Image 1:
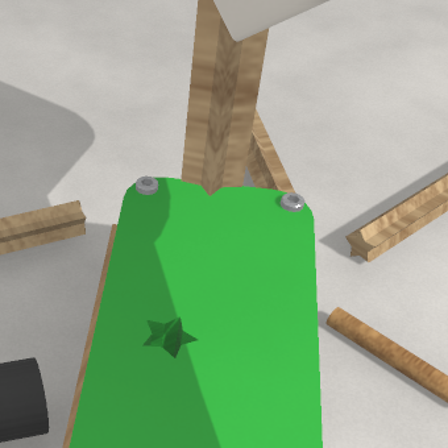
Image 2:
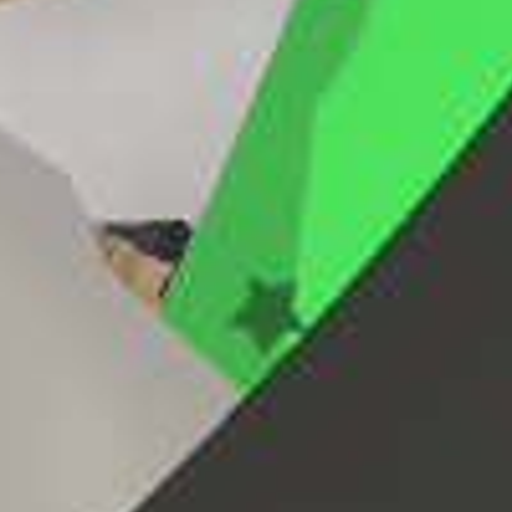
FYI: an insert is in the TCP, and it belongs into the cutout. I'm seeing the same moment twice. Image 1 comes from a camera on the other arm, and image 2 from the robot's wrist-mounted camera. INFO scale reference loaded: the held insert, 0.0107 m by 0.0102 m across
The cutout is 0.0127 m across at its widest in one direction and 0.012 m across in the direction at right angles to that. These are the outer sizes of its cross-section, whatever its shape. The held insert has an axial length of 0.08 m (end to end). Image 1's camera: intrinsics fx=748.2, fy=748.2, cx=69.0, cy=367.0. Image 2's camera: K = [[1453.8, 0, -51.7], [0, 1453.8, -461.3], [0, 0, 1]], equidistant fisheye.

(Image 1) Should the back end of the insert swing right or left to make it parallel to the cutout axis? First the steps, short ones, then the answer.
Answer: Leading end at (212, 179)
20 mm back along its center line: (226, 69)
If it were straight, that would be at (231, 72)
The difference has a component of 5.7 px left
At about 6.46 px/mm, that's 5.7 / 6.46 = 0.9 mm
Its back end leans asin(0.9 / 20) = 3° that way, so its leading end points right
So: right
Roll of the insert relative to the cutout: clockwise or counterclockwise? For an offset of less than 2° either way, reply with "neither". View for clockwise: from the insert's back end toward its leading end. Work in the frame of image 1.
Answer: clockwise
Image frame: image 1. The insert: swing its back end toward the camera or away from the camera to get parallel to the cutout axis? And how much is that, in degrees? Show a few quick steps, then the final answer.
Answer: If it were straight, the insert would be seen about 54° from end-on
It's seen about 57° from end-on
Its back end leans 57 - 54 = 3° away from the camera, so its leading end points toward the camera
So: toward, 3°
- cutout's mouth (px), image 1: (168, 335)
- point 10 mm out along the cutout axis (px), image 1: (173, 304)
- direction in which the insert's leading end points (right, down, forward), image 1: [0.03, 0.67, 0.74]
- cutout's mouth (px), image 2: (268, 312)
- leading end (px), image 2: (135, 289)
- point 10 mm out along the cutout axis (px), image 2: (235, 306)
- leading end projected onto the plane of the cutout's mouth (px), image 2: (288, 318)
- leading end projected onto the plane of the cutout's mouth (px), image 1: (183, 336)
